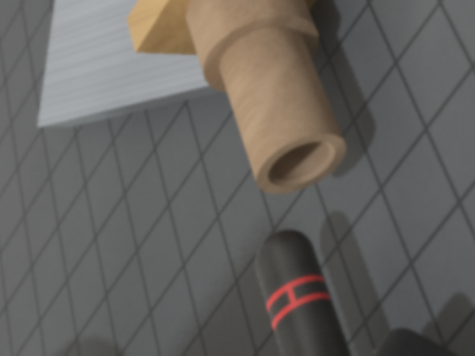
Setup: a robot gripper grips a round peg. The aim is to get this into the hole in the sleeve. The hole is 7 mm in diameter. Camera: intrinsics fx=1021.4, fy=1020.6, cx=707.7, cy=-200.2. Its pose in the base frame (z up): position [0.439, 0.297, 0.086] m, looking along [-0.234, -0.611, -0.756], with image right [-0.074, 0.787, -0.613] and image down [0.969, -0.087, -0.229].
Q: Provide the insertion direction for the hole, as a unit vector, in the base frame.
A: [-0.67, -0.74, 0.00]
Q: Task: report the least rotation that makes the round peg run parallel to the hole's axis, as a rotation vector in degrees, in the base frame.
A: [0, 0, 0]
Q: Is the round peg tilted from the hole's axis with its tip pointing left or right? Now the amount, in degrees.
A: 0°
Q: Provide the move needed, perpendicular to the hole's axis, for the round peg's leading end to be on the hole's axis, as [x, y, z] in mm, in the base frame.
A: [-6.7, 6.1, 0.4]
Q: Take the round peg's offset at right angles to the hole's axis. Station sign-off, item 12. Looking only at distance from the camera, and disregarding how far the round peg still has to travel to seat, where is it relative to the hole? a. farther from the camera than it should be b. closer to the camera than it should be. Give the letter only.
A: a
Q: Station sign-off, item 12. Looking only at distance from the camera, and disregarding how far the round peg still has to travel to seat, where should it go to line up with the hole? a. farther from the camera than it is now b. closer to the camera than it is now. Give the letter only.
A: b
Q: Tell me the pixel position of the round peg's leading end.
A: (277, 235)
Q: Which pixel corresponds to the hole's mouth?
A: (302, 164)
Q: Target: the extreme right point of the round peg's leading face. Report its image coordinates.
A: (290, 230)
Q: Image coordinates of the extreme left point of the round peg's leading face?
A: (264, 242)
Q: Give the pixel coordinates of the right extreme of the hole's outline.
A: (330, 151)
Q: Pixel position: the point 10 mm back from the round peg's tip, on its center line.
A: (300, 307)
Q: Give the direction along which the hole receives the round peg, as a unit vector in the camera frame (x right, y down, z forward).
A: [-0.53, -0.59, 0.61]
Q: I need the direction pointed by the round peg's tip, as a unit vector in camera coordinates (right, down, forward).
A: [-0.53, -0.59, 0.61]
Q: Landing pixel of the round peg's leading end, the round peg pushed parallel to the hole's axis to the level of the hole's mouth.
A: (270, 213)
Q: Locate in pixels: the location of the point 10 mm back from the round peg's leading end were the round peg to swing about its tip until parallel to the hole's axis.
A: (300, 307)
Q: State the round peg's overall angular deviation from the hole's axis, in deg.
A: 0
